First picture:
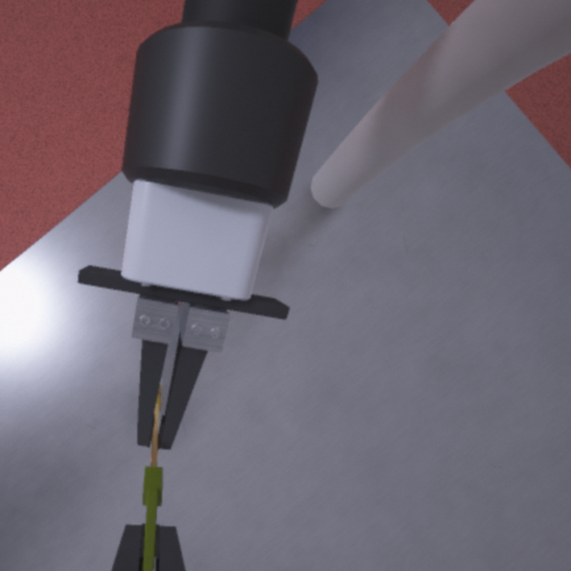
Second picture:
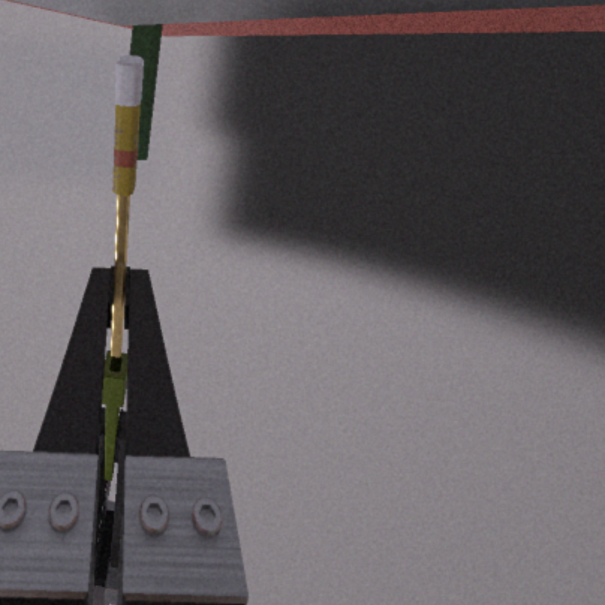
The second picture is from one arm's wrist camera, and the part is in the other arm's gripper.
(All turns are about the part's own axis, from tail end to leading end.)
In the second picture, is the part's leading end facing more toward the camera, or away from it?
Toward
